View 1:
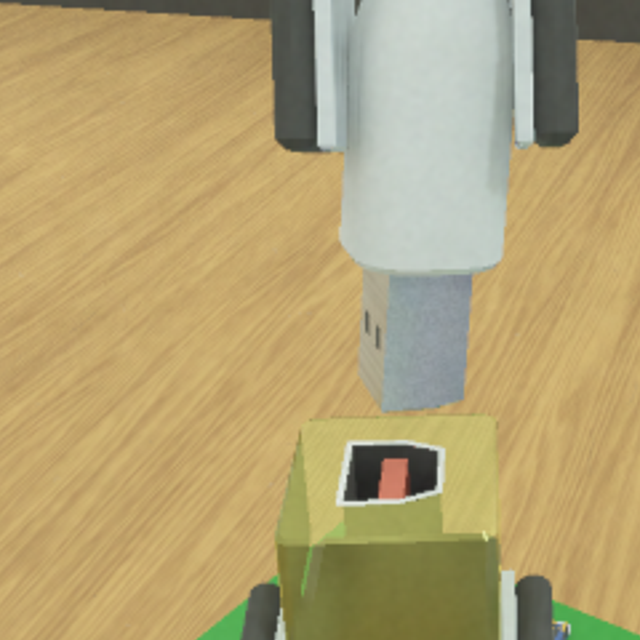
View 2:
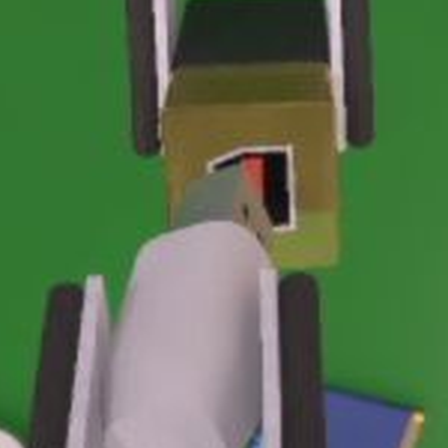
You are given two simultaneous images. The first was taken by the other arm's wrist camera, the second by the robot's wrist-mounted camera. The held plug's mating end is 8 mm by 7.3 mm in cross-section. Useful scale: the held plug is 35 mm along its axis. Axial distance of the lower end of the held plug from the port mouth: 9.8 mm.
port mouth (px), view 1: (392, 471)
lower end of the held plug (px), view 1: (411, 392)
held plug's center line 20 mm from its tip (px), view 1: (426, 159)
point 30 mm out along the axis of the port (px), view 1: (371, 154)
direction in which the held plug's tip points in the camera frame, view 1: [-0.08, 0.96, 0.25]
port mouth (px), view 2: (251, 189)
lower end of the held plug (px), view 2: (225, 204)
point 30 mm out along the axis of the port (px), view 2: (245, 330)
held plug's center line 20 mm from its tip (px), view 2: (195, 329)
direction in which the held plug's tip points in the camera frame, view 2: [0.06, -0.38, 0.92]
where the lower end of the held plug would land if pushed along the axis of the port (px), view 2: (228, 165)
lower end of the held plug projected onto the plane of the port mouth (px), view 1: (417, 489)
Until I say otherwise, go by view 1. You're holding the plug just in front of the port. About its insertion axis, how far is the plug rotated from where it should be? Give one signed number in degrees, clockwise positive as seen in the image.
-19°
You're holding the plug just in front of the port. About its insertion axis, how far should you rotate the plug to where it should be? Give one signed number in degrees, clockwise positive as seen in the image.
+19°
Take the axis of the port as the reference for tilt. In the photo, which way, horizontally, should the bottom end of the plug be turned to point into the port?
Right
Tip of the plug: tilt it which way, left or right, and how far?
7° to the right
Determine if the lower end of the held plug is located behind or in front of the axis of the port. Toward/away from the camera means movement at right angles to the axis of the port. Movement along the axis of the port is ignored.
in front
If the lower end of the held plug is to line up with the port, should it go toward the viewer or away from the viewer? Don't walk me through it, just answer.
away
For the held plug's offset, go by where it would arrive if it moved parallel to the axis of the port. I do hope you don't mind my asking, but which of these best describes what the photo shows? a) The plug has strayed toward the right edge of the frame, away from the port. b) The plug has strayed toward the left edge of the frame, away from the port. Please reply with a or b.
a
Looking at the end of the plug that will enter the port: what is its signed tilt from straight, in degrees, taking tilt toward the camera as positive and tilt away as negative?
8°
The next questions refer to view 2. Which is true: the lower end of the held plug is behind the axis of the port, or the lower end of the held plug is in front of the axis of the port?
in front
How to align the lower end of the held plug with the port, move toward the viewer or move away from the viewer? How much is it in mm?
away, 2.6 mm
